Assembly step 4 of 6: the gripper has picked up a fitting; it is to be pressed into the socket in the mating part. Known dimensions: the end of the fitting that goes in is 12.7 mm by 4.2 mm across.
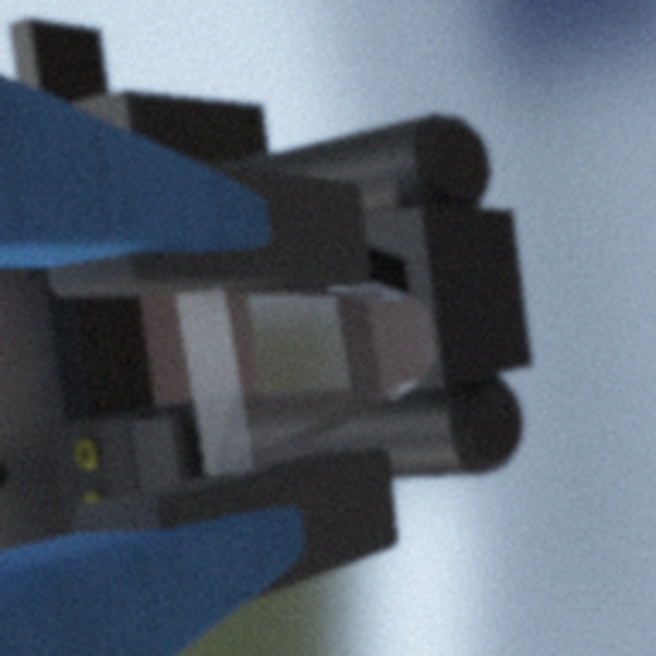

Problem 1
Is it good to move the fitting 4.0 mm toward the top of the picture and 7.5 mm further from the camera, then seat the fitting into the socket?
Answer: Not yet. Tilt the fitting's tail end 3 degrees toward the top of the picture and 3 degrees nearer to the camera, pivoting on its tip. Then make that move, and slide it straight in.

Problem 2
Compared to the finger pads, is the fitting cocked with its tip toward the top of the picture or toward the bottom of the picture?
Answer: up

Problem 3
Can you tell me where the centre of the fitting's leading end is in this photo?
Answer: (423, 334)

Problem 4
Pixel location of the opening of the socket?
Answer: (391, 303)

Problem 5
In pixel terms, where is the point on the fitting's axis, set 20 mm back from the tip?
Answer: (307, 361)

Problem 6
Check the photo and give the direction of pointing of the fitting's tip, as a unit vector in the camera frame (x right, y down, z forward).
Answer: [0.55, -0.16, 0.82]

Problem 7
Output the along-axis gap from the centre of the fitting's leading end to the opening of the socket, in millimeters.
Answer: 6.0

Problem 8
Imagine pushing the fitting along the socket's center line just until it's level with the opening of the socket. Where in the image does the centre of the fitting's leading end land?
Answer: (450, 330)

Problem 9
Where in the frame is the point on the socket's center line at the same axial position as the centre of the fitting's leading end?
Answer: (362, 306)

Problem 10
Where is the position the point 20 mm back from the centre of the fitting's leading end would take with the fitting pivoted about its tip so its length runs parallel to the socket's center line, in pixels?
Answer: (315, 351)
